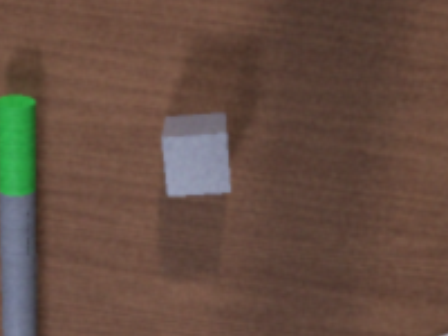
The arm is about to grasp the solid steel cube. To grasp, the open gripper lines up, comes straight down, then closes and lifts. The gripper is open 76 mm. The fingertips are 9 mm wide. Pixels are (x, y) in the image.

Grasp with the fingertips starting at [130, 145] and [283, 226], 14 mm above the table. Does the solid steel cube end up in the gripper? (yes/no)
no
